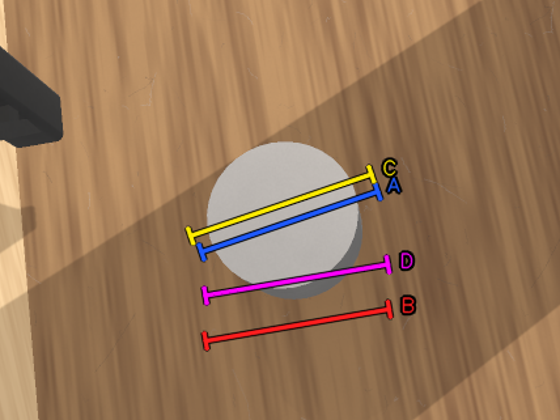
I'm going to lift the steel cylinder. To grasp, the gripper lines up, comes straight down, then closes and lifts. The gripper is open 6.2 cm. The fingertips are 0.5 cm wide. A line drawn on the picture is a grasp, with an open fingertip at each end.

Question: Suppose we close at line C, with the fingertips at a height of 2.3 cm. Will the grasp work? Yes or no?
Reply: Yes
